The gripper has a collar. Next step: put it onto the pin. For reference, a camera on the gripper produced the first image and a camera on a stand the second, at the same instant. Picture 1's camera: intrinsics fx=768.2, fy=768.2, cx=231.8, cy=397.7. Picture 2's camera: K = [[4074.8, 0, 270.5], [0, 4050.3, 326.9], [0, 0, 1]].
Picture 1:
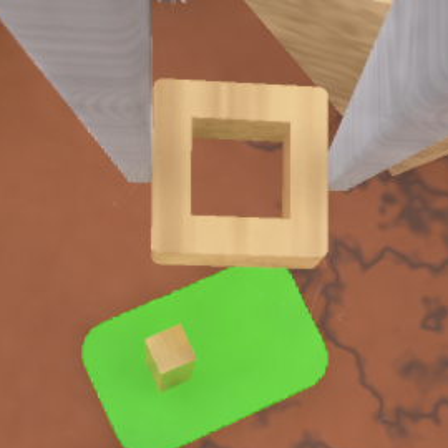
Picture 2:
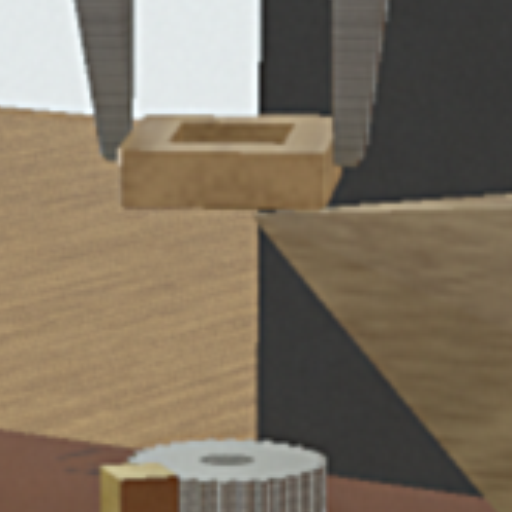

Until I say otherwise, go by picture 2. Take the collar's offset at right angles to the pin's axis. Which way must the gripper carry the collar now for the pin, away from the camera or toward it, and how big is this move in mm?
Toward the camera, 26.0 mm.
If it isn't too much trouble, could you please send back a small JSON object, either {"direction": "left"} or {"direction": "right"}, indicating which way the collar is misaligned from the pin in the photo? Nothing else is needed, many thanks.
{"direction": "right"}
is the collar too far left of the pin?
no
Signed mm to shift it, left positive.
16.0 mm
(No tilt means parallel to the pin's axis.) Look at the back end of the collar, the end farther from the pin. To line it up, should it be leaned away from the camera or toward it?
Away
